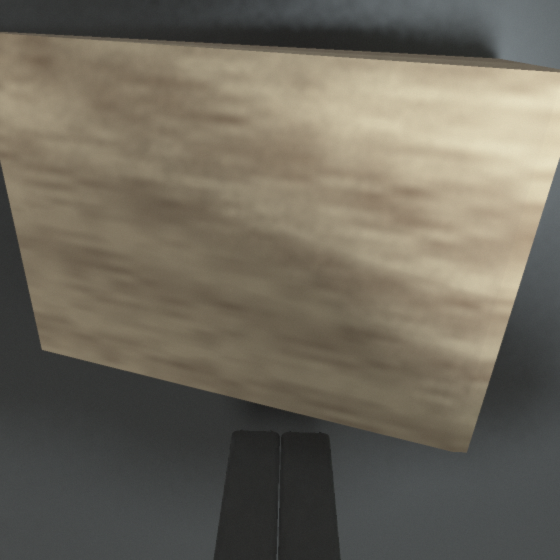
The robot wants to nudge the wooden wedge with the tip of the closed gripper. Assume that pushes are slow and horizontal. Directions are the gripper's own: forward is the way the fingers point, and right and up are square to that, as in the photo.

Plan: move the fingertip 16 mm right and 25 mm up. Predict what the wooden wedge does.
It slides, and turns counterclockwise by about 15° (seen from above).
